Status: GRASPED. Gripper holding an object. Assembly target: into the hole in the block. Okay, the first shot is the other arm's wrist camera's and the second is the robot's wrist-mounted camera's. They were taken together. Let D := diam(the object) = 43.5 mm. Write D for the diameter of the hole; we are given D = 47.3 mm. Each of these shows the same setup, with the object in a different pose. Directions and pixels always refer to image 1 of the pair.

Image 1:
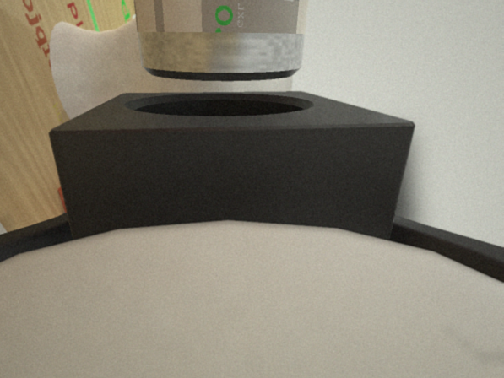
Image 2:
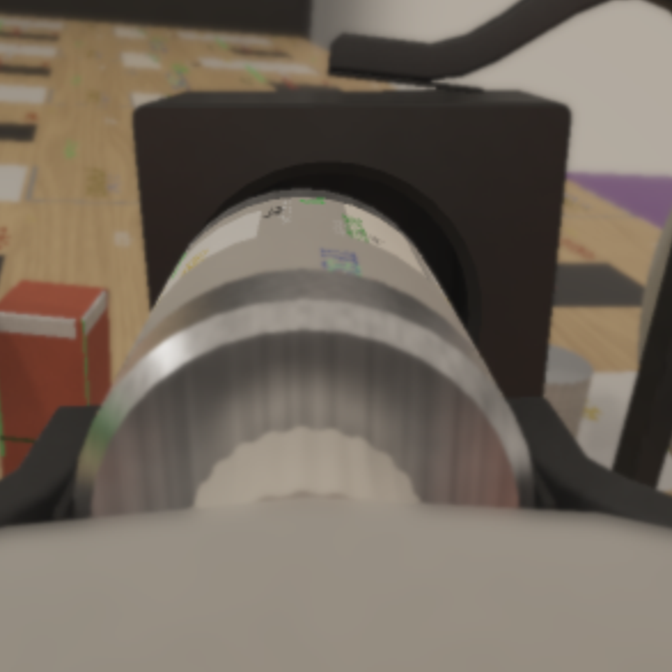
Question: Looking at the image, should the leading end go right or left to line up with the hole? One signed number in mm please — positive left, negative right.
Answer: 0.7

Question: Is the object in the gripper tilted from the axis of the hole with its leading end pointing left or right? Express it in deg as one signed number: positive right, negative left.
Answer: 0

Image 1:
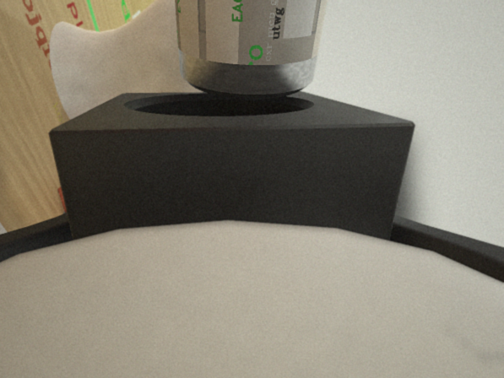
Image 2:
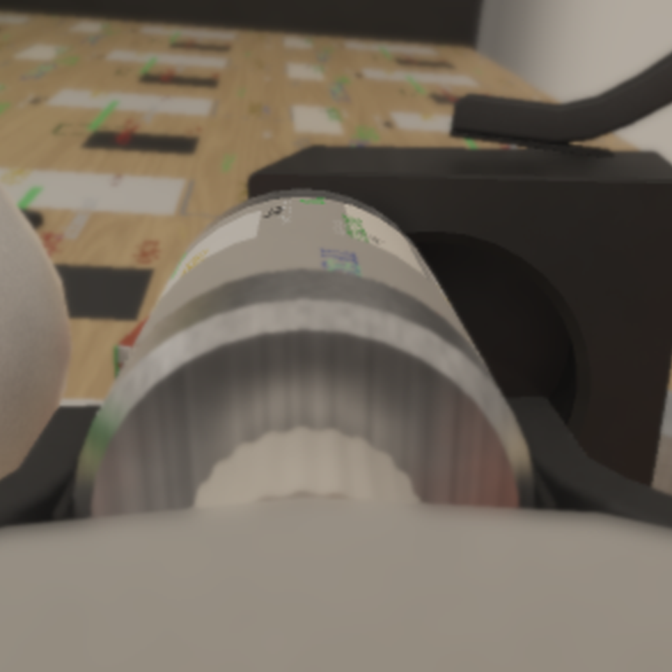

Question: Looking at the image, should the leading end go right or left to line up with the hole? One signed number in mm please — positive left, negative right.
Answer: 8.0

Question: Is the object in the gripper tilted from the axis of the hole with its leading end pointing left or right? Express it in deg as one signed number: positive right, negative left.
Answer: -2

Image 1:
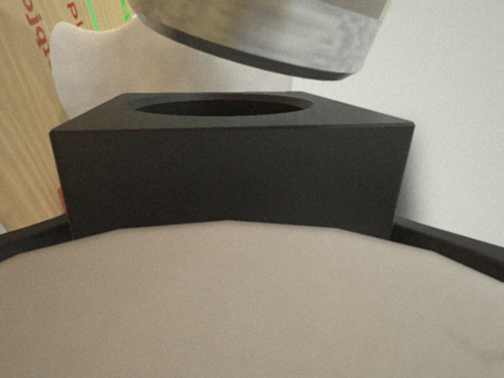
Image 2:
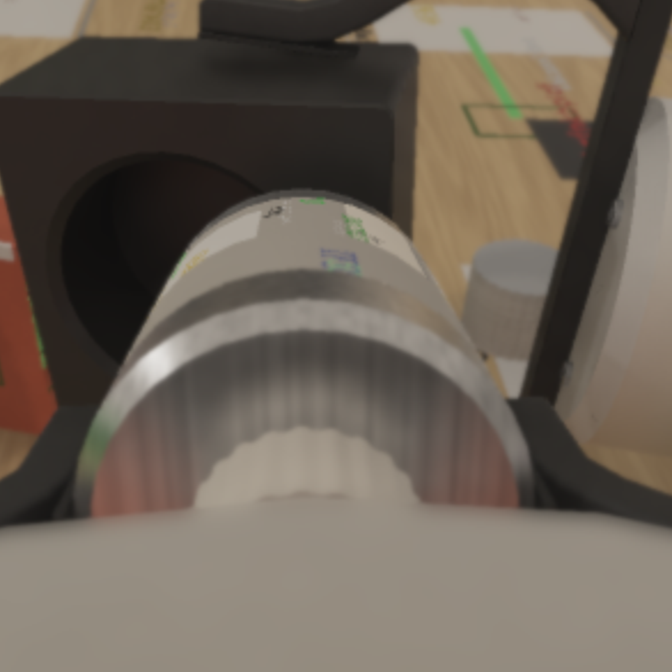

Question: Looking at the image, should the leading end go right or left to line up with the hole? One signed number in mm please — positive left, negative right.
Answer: 6.0

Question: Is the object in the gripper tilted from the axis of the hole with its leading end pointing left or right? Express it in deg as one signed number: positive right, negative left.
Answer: -14

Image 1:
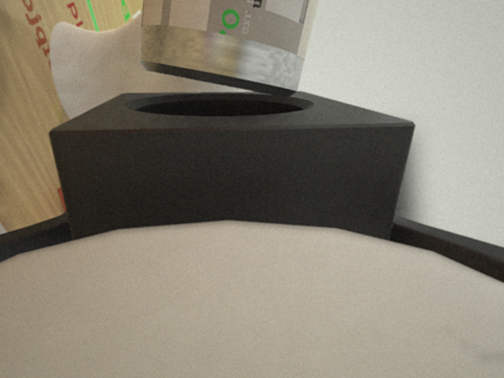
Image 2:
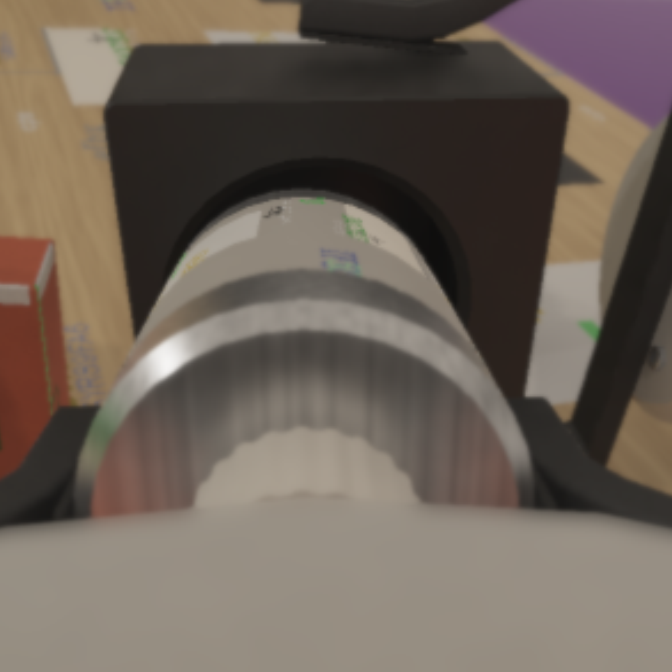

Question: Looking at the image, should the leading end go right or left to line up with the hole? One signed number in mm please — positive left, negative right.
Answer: -0.3

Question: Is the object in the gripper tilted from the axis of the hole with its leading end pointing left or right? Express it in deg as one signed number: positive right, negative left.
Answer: -10

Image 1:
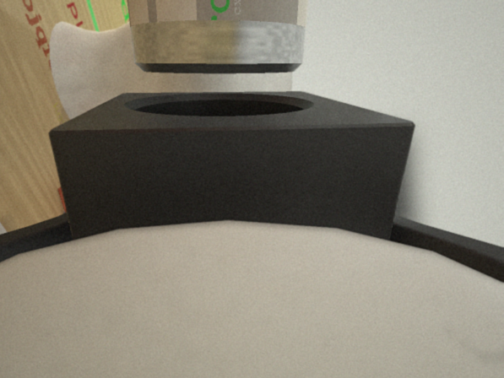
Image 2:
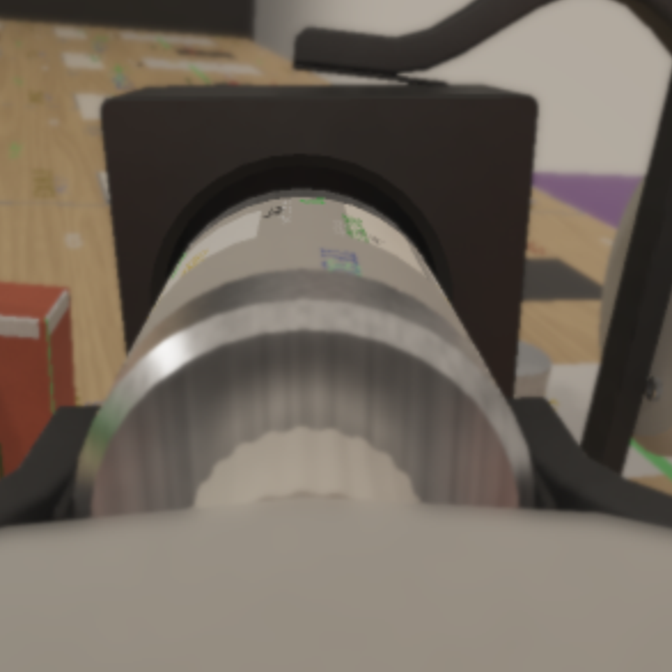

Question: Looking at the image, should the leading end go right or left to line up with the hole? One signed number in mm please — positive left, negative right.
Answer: 0.0

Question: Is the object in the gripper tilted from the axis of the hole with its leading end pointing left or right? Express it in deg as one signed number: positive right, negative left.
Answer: 0
